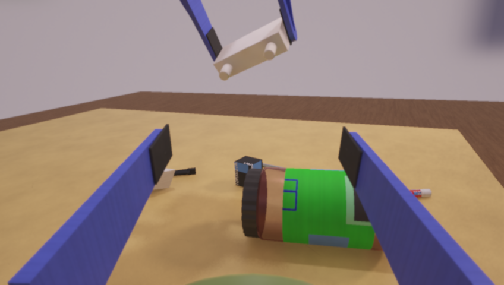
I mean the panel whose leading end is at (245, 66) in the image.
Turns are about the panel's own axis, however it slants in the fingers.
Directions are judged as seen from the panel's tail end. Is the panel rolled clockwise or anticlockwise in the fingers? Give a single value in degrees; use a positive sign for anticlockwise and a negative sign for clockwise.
-9
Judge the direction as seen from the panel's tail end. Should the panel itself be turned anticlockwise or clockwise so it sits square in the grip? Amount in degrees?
9 degrees anticlockwise
